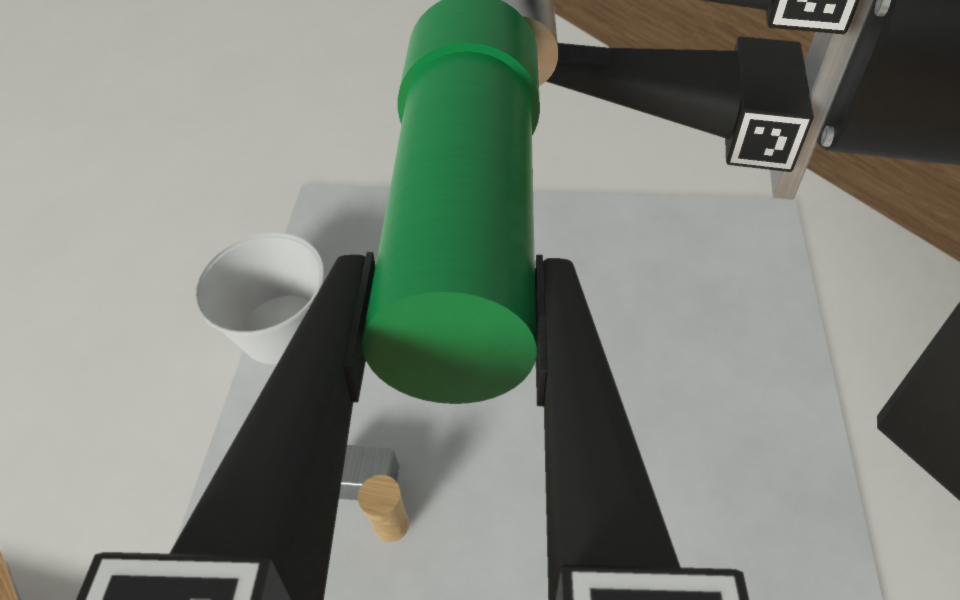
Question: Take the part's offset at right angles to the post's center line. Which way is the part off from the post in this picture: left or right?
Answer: left
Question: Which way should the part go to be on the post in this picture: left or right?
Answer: right
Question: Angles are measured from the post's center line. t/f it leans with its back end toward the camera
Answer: true
